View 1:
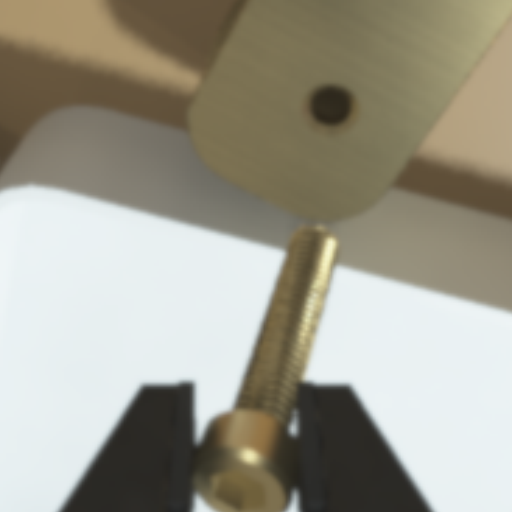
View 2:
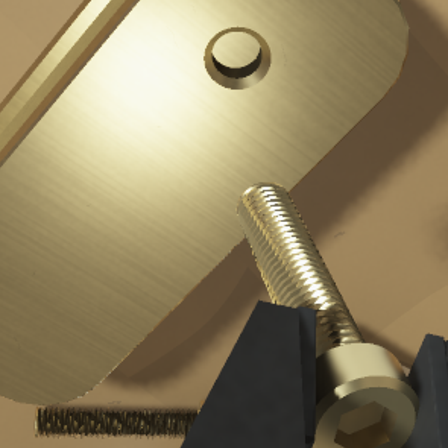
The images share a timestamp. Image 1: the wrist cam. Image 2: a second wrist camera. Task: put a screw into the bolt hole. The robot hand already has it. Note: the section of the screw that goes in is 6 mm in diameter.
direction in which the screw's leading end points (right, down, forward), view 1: [0.25, -0.47, 0.85]
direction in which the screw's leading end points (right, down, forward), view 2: [-0.26, -0.56, 0.79]
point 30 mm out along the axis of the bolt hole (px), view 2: [254, 178]
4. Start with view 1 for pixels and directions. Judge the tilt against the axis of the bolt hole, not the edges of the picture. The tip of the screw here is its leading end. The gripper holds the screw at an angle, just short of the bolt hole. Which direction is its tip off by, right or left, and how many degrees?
Right, 8 degrees
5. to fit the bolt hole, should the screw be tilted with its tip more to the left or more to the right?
left
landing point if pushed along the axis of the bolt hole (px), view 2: [242, 60]
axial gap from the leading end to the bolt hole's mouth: 35.2 mm
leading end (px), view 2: [263, 206]
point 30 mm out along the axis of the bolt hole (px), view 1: [322, 220]
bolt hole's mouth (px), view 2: [237, 58]
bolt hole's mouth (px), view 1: [330, 110]
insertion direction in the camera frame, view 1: [0.11, -0.42, 0.90]
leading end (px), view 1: [315, 244]
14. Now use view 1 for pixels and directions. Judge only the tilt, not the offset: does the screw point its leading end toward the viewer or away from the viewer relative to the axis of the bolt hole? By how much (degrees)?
4° toward
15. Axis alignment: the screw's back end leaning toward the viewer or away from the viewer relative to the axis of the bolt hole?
away
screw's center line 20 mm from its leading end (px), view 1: [276, 368]
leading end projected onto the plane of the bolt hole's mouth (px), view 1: [326, 109]
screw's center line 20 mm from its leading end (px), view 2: [315, 318]
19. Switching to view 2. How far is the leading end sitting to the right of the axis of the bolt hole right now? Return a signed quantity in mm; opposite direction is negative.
0.6
